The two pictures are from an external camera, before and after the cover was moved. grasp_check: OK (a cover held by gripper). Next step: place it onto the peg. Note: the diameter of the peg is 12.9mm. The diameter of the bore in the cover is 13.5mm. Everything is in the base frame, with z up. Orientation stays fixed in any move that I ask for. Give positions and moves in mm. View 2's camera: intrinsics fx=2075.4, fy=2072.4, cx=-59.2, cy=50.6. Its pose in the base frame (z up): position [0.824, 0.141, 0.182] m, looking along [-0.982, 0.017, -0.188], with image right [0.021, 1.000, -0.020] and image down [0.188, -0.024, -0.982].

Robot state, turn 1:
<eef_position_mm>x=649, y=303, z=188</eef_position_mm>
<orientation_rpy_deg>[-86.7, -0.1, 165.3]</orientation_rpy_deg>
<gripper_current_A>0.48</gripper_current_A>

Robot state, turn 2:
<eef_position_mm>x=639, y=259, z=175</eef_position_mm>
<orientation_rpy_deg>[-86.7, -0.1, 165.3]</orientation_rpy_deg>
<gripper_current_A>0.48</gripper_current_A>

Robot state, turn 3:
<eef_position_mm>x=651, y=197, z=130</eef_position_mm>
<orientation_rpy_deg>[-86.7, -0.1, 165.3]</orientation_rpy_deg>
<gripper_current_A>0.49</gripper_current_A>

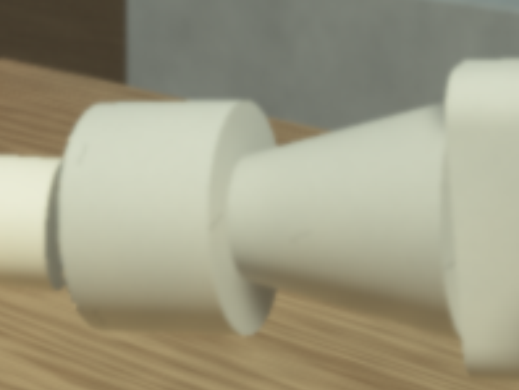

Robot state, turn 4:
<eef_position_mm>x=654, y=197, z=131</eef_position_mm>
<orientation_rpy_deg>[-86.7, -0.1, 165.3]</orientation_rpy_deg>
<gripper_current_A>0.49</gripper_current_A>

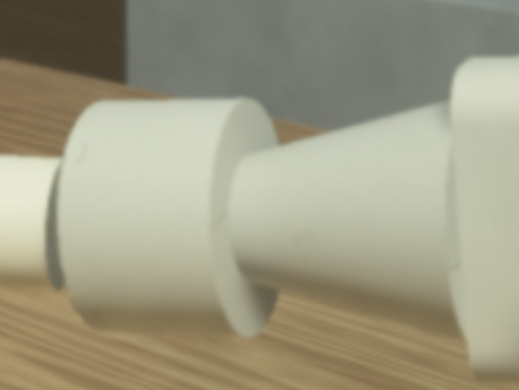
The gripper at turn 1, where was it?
x=649, y=303, z=188
